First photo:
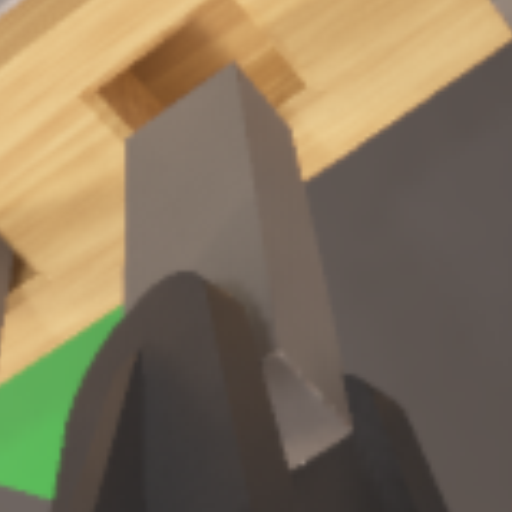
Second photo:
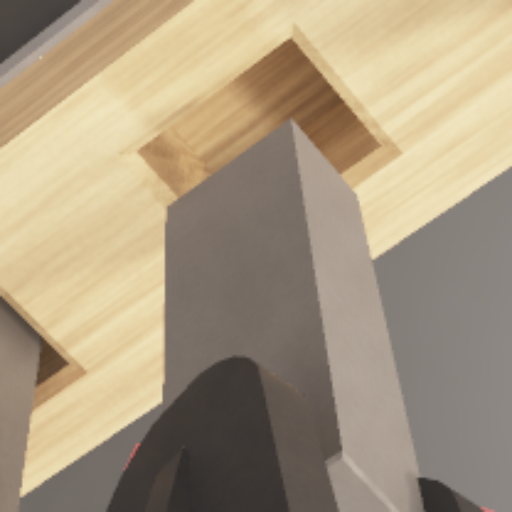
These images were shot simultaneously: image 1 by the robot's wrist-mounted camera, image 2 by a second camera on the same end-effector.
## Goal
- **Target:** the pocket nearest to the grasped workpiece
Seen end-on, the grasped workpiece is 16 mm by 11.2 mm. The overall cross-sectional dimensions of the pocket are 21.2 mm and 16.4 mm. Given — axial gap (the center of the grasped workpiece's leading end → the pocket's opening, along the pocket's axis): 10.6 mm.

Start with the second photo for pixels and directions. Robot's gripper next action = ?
It's lined up and straight, so slide it straight in.
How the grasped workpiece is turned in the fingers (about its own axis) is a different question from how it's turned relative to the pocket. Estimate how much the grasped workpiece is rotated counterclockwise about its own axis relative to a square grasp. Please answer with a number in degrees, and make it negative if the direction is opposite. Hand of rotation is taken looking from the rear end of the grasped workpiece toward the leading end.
-13.7
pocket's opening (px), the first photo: [202, 94]
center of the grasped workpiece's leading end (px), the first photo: [208, 132]
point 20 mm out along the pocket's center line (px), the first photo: [209, 173]
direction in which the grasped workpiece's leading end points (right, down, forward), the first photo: [0.00, -0.46, 0.89]
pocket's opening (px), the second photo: [259, 154]
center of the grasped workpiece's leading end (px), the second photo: [261, 200]
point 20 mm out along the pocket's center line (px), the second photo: [269, 243]
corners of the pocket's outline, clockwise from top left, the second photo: [135, 157], [291, 42], [383, 151], [229, 259]
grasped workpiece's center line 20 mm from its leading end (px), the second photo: [271, 301]
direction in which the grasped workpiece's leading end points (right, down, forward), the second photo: [0.00, -0.46, 0.89]
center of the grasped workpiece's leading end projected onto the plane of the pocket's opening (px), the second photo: [256, 155]
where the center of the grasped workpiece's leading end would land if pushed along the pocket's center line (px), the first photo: [204, 93]
